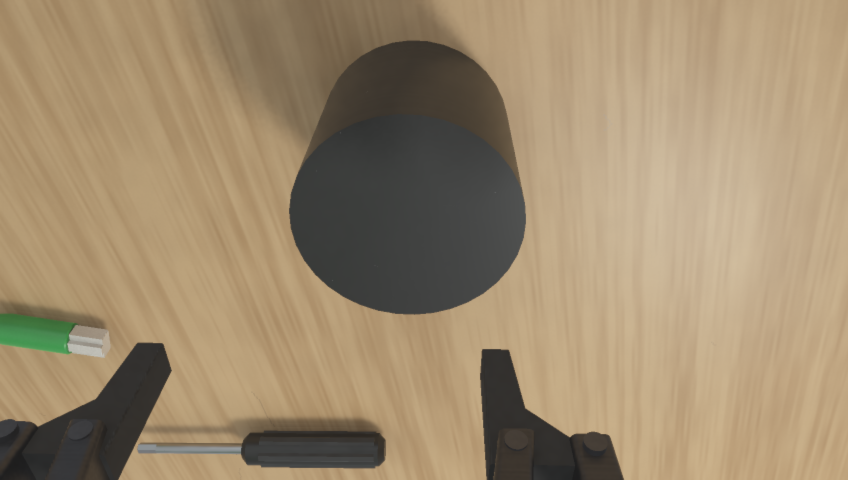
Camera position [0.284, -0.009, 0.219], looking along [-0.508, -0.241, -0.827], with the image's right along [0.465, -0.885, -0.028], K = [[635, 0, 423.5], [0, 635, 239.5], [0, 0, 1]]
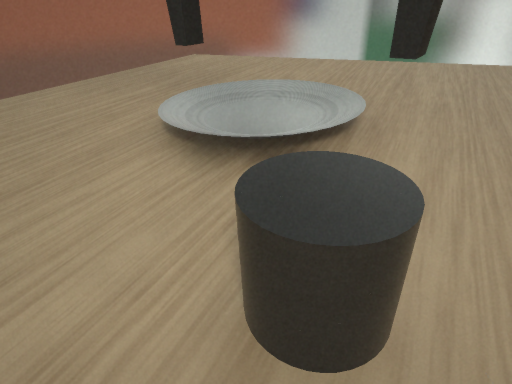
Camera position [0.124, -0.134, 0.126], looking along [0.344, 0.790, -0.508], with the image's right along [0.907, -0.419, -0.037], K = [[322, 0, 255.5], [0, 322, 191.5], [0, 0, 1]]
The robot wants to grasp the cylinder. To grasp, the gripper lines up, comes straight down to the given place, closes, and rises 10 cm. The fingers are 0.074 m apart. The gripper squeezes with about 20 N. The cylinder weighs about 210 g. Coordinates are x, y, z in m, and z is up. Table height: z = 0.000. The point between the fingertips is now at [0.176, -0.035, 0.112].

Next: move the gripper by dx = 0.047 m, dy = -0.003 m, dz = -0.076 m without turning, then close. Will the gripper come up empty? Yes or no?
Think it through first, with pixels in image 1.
Open fingertips: [309, 81] and [558, 83]
Their height above the table: 0.037 m
Way in: clear.
The fingers overlap it by 0.027 m from their tips.
They meet a corner or a slope.
That's too steep for friction to hold.
Answer: Yes

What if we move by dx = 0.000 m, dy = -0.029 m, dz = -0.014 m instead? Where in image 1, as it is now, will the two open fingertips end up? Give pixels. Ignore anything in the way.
[292, 356] and [572, 362]

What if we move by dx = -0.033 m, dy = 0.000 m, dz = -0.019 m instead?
[161, 383] and [418, 388]

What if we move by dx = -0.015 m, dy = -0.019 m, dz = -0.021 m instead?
[245, 361] and [507, 366]

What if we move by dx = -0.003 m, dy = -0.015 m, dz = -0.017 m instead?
[243, 337] and [521, 342]

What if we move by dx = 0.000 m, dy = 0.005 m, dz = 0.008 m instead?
[131, 375] and [462, 382]

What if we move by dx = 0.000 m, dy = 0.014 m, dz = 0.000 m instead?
[108, 336] and [428, 342]

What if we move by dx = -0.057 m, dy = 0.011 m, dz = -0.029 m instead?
[119, 394] and [353, 398]

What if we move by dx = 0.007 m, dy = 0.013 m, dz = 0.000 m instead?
[117, 316] and [444, 322]
